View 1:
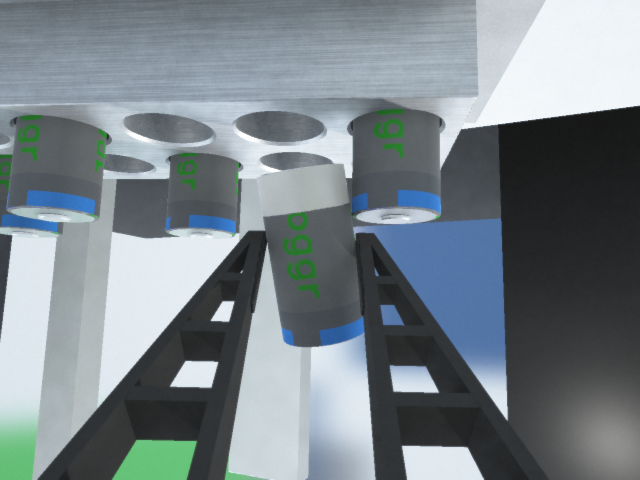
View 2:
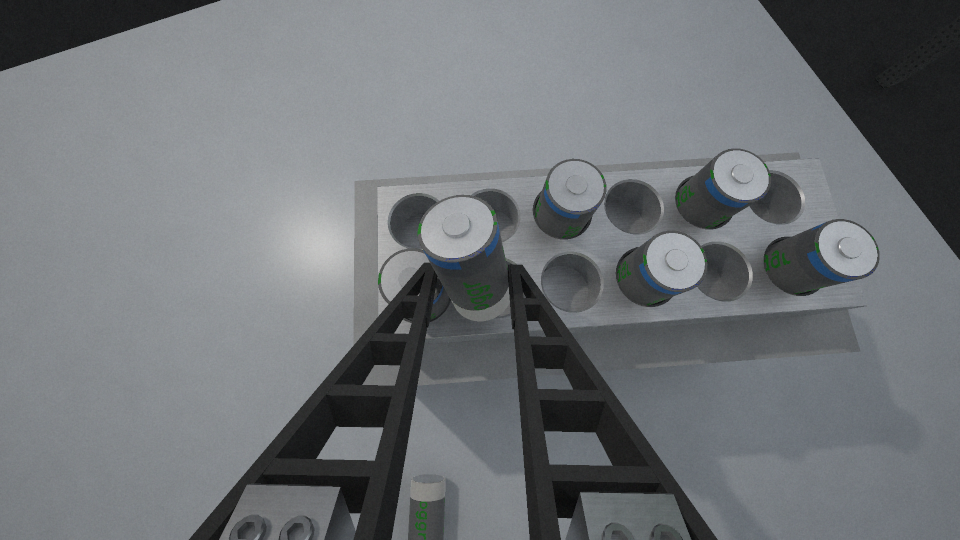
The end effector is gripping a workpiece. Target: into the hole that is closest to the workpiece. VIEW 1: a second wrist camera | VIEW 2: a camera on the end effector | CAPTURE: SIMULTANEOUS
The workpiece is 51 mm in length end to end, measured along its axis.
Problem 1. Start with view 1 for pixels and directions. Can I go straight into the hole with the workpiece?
Not yet. Swing the workpiece's rear end 11° left and 14° closer to the camera, pivoting on its tip. Move the workpiece 6.5 mm left and 6.4 mm farther from the camera. Then push it straight in.
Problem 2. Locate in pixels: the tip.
(300, 169)
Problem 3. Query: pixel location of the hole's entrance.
(279, 130)
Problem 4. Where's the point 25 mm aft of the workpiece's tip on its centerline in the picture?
(313, 252)
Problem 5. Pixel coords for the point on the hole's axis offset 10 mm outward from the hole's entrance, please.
(278, 161)
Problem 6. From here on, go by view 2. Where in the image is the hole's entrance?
(496, 286)
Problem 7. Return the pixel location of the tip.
(481, 293)
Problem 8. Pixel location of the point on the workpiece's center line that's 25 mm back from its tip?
(471, 264)
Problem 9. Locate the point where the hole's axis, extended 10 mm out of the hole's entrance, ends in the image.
(497, 282)
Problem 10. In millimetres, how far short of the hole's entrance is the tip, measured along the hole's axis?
14.3 mm
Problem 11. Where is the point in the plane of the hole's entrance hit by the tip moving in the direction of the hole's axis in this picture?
(481, 299)
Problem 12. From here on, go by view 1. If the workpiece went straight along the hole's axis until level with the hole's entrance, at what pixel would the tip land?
(301, 123)
